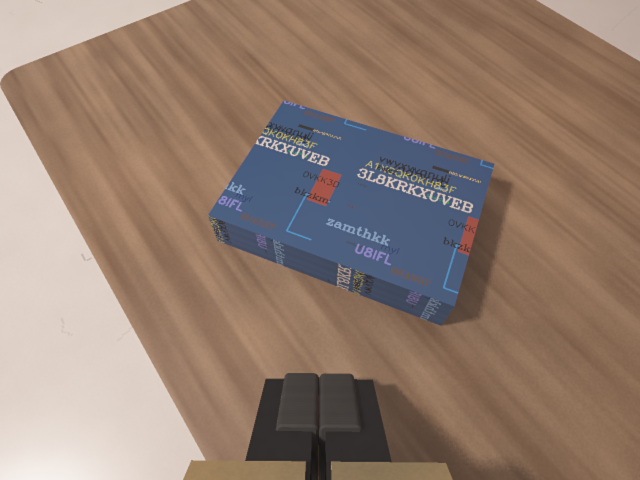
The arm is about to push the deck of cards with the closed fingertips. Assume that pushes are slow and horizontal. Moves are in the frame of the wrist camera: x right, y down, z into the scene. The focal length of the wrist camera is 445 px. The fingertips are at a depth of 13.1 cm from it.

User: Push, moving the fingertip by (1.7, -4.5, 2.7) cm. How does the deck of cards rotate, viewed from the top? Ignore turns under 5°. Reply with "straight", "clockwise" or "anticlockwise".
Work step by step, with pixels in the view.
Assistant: The push goes from (319, 397) to (367, 244).
In the view, it goes mostly up.
The center of mass is at (354, 202).
The push's line passes right of the center of mass.
Pushing up, right of the center of mass, turns it counterclockwise.
Answer: anticlockwise
